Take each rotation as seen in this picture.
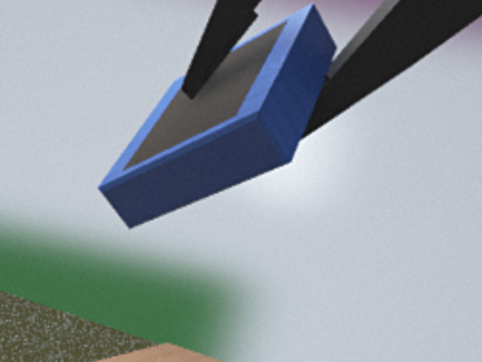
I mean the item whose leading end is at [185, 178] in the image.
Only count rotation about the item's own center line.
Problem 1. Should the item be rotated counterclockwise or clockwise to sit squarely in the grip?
counterclockwise
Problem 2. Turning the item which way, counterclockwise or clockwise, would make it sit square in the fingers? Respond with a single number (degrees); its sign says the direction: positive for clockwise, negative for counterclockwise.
-19
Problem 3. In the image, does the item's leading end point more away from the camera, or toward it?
toward
